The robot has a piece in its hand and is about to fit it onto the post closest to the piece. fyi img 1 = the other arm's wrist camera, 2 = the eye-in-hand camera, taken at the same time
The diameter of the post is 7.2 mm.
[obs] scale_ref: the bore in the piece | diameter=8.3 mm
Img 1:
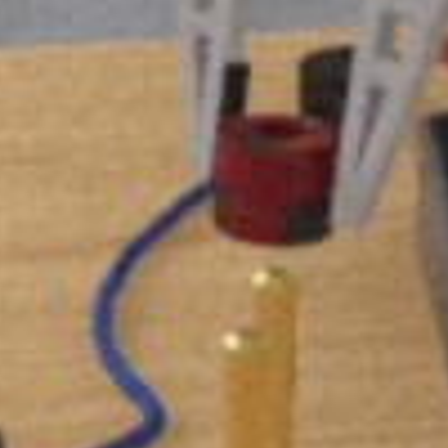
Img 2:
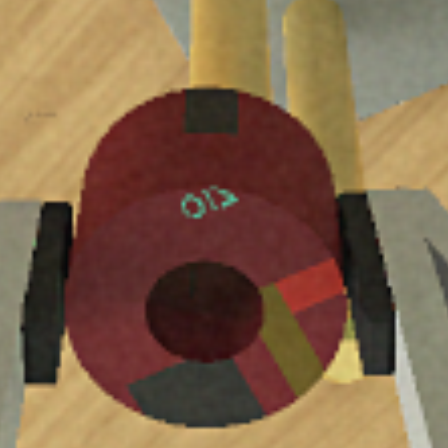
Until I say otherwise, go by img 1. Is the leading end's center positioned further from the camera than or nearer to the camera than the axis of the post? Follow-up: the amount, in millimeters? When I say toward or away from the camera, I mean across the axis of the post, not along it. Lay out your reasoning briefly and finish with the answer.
Img 1: leading end at x=273, y=227, post at x=275, y=271
Img 2: leading end at x=208, y=199, post at x=231, y=170
Let g be the gap along the axis, d the offset away from img 1's camera, and s the offset to the right in img 1
s ≈ -0.4 mm
In img 1 it looks 7.0 mm out along the axis: 0.9 g + 0.43 d = 7.0
In img 2 it looks 2.2 mm out along the axis: 0.55 g - 0.67 d - 0.5 s = 2.2
Solving: g = 6.6 mm, d = 2.4 mm
Answer: 2.4 mm further

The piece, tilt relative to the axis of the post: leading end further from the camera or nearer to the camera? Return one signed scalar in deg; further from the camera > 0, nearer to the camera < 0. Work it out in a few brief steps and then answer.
If it were straight, the piece would be seen about 66° from end-on
It's seen about 70° from end-on
Its rear end leans 70 - 66 = 4° further from the camera, so its leading end points nearer to the camera
Answer: -4

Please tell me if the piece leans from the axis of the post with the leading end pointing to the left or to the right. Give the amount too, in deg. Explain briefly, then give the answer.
Leading end at x=273, y=227
10 mm back along its center line: x=277, y=167
If it were straight, that would be at x=274, y=169
The difference has a component of 2.9 px to the right
At about 6.31 px/mm, that's 2.9 / 6.31 = 0.5 mm
Its rear end leans asin(0.5 / 10) = 3° that way, so its leading end points to the left
Answer: 3° left

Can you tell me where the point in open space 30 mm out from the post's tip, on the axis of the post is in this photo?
x=278, y=94

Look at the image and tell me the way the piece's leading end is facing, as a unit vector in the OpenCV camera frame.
[-0.07, 0.92, 0.38]

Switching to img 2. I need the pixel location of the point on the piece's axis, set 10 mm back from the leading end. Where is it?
x=206, y=267

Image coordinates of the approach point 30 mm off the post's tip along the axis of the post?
x=234, y=419

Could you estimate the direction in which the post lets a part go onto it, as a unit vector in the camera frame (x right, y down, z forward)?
[0.01, -0.52, 0.86]

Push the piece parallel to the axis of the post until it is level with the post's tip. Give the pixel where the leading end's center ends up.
x=208, y=153

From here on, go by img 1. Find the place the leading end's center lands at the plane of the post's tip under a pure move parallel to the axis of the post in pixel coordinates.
x=272, y=264
